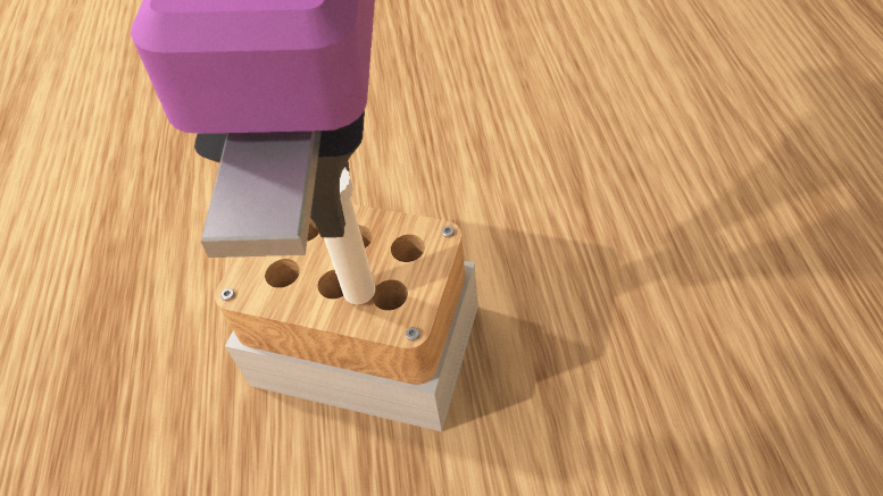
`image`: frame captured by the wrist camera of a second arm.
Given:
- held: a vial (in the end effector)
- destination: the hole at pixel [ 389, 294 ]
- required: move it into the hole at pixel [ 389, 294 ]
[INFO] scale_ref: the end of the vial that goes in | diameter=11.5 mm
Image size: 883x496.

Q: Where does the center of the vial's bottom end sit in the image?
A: (359, 291)

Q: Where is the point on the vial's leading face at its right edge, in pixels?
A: (373, 287)

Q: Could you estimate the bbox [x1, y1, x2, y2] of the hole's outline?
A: [372, 279, 407, 310]

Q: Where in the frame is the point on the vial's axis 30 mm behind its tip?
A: (344, 242)

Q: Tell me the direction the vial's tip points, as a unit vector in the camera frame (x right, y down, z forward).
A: [0.06, 0.64, 0.76]

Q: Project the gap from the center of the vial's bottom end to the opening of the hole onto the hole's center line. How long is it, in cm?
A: 0.17 cm

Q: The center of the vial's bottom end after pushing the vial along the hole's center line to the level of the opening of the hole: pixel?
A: (360, 294)

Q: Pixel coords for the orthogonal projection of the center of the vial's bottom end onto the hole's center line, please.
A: (389, 292)

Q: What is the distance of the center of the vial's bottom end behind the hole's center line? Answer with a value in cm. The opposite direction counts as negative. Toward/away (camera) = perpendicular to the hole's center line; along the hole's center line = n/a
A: 0.37
